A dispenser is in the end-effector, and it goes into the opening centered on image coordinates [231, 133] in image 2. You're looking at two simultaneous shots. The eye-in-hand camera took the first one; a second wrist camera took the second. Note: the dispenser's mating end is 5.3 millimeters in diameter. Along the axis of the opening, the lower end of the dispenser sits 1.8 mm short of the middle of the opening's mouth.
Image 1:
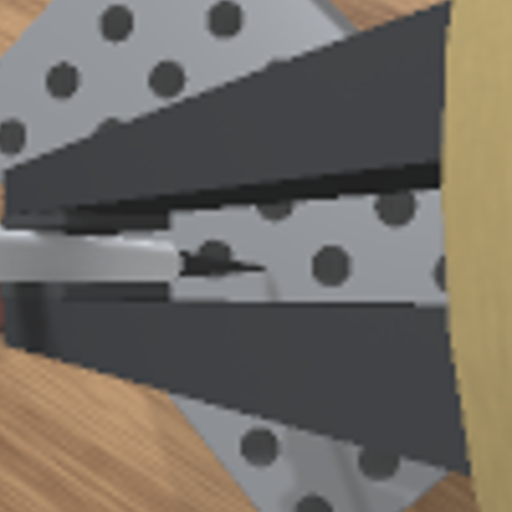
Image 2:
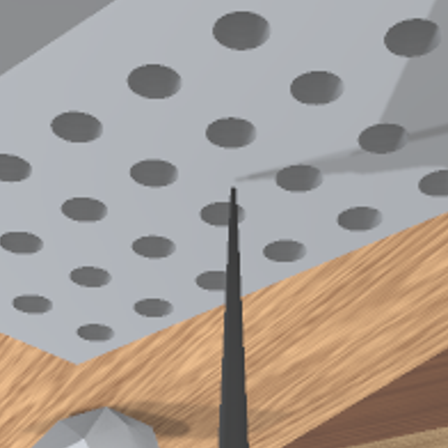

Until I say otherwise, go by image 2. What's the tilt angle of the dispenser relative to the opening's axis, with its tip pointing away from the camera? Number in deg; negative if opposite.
0
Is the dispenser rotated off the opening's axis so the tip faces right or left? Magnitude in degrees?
0°
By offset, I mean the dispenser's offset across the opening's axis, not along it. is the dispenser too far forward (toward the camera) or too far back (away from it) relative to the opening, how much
too far back, 14.8 mm
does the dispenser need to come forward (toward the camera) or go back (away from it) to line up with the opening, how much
forward, 14.8 mm
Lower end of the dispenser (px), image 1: (263, 268)
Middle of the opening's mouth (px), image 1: (331, 266)
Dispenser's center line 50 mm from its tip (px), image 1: (174, 263)
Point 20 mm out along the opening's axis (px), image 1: (305, 264)
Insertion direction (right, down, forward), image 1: [0.49, 0.00, 0.87]
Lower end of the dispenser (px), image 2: (233, 188)
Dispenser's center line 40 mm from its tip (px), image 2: (233, 393)
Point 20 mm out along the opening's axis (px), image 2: (231, 232)
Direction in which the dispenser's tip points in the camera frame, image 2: [0.00, -0.83, 0.56]
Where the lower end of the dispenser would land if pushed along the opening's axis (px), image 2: (233, 180)
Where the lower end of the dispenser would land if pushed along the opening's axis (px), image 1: (265, 268)
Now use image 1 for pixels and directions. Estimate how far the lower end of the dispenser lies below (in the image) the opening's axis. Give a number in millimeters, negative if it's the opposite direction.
+1.3
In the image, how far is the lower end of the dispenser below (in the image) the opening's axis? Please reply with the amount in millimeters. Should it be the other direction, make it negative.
+1.3
